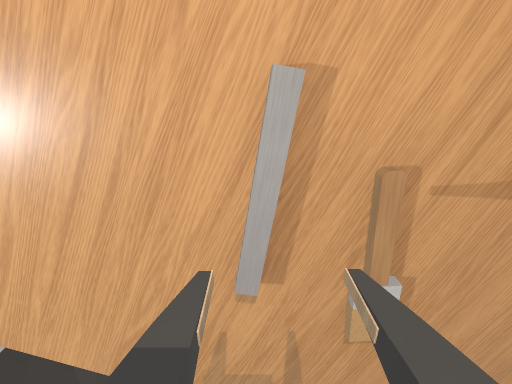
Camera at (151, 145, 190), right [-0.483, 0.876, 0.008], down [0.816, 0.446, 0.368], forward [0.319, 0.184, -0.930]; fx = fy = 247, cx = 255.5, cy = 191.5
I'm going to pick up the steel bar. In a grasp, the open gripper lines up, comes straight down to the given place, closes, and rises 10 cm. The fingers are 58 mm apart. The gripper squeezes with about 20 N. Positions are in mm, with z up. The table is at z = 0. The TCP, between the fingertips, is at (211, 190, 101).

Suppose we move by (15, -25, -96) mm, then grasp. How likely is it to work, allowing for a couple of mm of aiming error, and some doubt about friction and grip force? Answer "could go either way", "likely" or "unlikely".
unlikely
